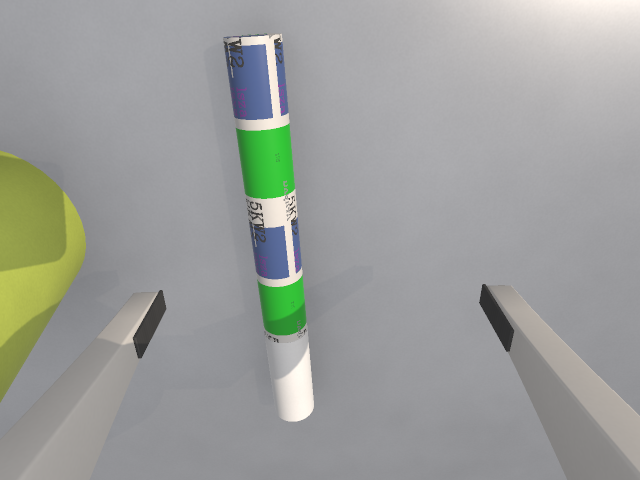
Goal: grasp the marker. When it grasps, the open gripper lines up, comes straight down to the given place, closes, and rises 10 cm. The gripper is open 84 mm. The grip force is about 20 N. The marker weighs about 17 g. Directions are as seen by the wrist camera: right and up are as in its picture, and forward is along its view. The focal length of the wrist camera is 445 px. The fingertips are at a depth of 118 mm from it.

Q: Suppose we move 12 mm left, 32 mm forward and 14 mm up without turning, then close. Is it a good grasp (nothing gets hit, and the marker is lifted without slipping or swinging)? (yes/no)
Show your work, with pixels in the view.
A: Open fingertips: (161, 244) and (409, 239)
Their height above the table: 7 mm
Way in: clear.
The fingers overlap it by 9 mm from their tips.
Width at the pads: 16 mm
Once gripped, the pads press on it head-on.
Weight: about 17 g
Center of mass: (278, 260), 7 mm horizontally from the middle of where it's gripped
The pads can hold that.
Answer: yes
